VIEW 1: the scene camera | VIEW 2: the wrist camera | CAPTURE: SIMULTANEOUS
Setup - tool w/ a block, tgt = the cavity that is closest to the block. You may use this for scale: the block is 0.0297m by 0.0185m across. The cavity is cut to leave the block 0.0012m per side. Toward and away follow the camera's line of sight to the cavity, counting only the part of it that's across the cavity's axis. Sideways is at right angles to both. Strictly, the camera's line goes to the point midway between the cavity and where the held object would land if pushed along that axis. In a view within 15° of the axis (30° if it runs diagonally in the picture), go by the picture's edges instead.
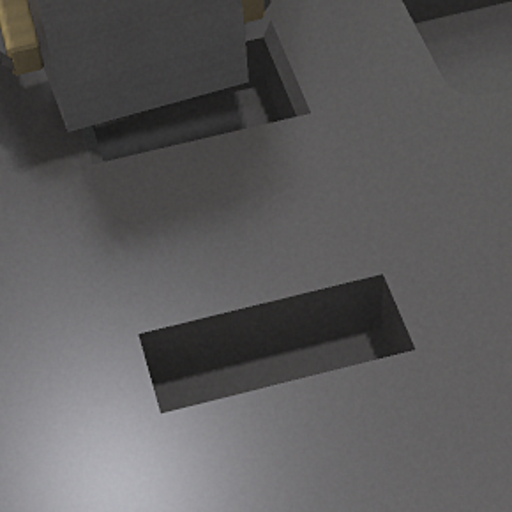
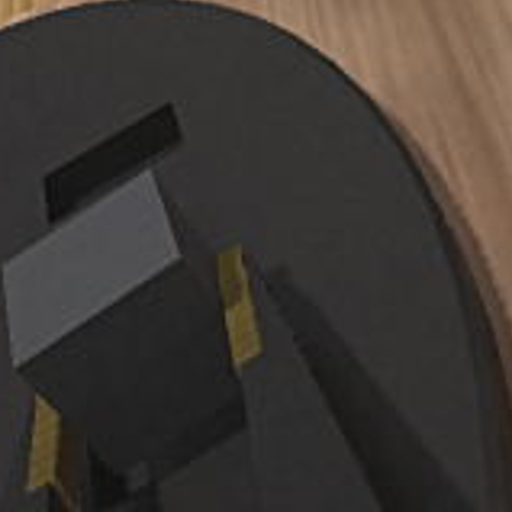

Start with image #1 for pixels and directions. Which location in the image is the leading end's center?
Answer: (143, 70)

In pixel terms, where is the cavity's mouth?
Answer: (184, 89)

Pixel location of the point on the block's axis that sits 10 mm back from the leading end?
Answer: (134, 19)

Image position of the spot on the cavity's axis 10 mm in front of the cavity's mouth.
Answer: (178, 39)

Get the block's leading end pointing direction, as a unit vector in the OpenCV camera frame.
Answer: [0.07, 0.57, 0.82]

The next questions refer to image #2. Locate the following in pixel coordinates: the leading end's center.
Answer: (179, 371)

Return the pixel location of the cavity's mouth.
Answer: (160, 397)

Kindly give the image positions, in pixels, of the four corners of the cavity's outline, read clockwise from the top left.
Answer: (75, 385), (221, 298), (254, 410), (90, 509)

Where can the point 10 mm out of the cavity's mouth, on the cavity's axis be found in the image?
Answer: (134, 367)

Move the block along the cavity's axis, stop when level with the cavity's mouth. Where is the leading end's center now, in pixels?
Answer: (191, 385)

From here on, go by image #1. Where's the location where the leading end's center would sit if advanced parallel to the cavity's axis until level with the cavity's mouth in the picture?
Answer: (146, 93)

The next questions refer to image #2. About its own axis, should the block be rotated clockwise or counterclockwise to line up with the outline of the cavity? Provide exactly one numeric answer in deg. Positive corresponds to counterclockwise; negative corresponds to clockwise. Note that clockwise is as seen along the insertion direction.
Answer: -4

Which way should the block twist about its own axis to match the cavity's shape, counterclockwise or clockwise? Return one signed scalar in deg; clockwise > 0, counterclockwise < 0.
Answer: 4

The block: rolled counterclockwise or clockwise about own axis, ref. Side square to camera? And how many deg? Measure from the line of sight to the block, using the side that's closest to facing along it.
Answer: Clockwise, 21°

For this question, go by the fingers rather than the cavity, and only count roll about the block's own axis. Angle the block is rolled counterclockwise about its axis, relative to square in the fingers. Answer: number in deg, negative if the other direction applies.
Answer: 3
